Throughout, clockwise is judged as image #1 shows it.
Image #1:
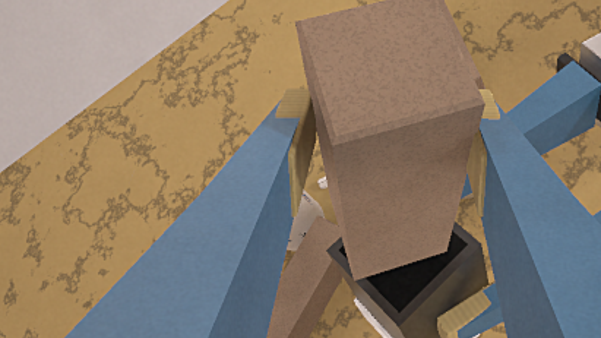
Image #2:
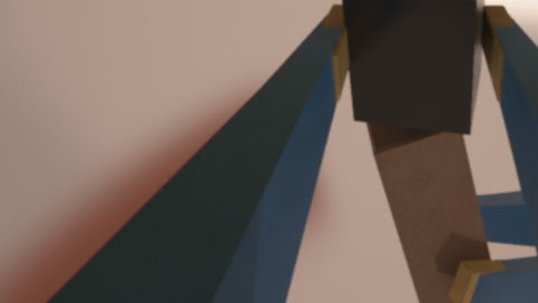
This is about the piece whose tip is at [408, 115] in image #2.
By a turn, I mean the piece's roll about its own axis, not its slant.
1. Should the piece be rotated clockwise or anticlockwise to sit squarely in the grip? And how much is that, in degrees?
Clockwise, 18°
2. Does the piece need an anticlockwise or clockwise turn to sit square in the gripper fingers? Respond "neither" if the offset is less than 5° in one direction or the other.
Clockwise
